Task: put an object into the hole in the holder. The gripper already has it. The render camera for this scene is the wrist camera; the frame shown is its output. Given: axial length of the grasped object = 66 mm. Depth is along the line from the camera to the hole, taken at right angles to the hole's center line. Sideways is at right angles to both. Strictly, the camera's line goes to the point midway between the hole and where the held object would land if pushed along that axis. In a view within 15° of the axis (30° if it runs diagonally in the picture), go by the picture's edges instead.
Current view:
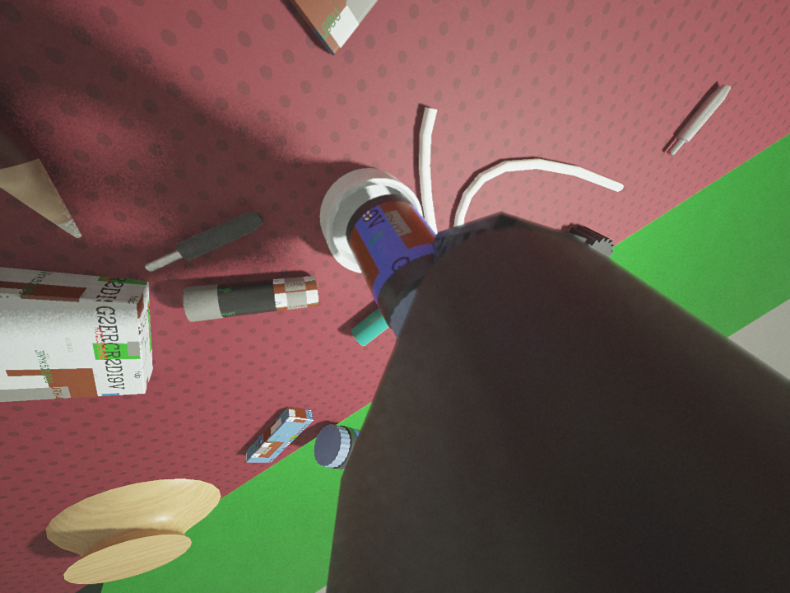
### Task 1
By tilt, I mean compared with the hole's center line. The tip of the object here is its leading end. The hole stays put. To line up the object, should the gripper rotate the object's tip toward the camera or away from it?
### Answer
Rotate the tip 12° away from the camera.

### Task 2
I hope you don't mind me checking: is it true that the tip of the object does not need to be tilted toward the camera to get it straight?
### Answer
Yes

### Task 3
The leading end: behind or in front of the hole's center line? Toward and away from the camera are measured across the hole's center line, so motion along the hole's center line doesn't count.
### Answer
In front

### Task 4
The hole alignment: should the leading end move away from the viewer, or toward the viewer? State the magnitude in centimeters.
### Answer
Away, 0.5 cm
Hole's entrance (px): [376, 230]
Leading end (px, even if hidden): [380, 226]
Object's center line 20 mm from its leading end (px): [397, 252]
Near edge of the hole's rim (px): [351, 197]
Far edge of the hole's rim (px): [397, 258]
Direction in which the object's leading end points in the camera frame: [-0.40, -0.73, 0.55]
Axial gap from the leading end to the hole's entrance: 0.8 cm
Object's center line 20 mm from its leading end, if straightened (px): [395, 244]
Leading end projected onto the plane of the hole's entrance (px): [376, 219]
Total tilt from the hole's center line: 13 deg
